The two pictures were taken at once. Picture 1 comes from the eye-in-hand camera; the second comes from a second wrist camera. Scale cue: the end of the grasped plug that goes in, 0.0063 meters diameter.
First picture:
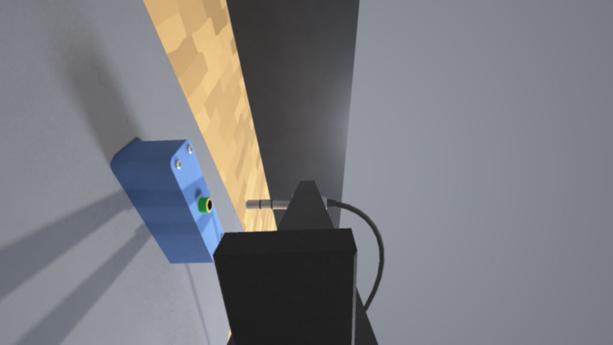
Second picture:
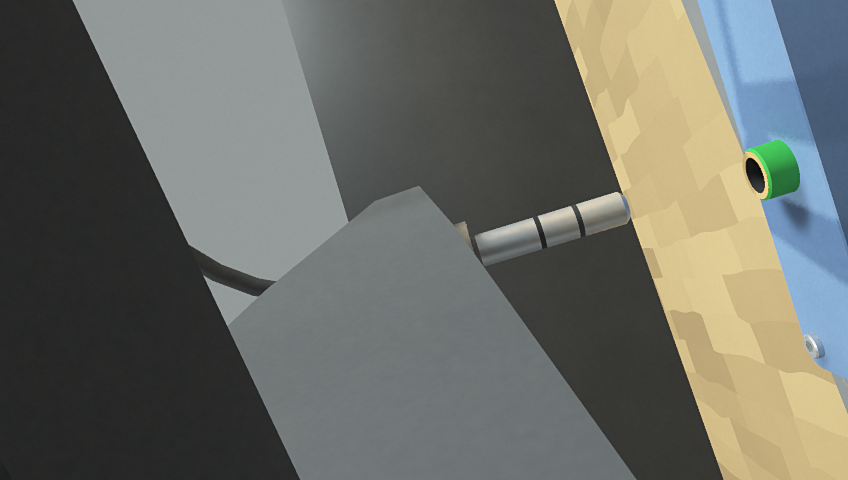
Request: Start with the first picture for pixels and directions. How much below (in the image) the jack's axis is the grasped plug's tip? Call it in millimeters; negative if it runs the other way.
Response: 0.5

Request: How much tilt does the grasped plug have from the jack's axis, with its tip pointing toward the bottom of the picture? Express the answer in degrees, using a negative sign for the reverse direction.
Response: -1

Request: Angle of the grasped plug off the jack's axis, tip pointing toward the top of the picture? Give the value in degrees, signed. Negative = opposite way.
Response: 1

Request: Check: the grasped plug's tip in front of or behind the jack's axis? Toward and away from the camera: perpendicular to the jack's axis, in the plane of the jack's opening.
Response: behind

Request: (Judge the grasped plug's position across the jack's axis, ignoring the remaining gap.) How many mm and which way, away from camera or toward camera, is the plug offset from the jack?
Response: 2.0 mm away from the camera.
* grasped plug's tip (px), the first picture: (246, 204)
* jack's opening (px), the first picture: (209, 205)
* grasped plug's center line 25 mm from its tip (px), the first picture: (284, 204)
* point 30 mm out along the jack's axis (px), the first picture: (255, 203)
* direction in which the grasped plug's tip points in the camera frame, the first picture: [-1.00, 0.02, 0.02]
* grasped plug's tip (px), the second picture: (626, 206)
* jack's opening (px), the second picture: (755, 175)
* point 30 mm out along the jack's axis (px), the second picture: (597, 225)
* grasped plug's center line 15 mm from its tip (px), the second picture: (549, 229)
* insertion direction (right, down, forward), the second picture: [0.95, -0.31, -0.09]
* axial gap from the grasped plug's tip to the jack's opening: 23.6 mm
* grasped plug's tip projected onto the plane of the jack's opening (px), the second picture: (749, 166)
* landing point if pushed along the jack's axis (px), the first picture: (211, 205)
